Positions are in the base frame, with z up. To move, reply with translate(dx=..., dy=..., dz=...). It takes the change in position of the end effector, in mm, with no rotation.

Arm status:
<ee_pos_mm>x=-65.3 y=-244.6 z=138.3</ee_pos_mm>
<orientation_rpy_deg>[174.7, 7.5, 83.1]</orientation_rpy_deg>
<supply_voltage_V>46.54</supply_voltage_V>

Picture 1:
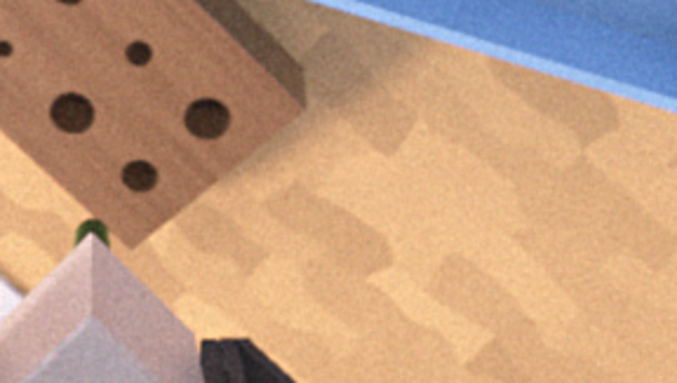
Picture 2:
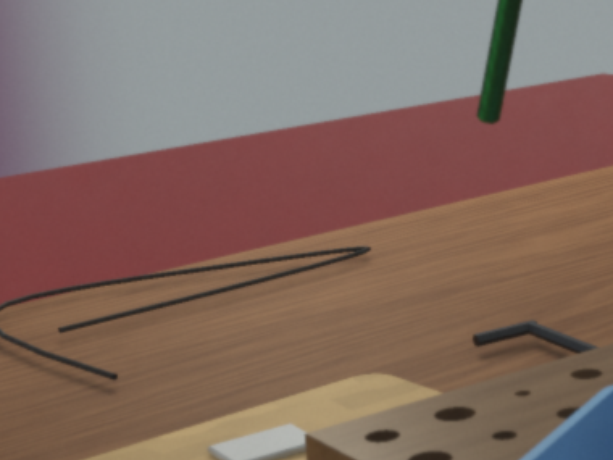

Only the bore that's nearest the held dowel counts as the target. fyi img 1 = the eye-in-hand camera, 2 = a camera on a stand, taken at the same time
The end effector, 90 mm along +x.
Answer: translate(dx=90.0, dy=0.0, dz=0.0)
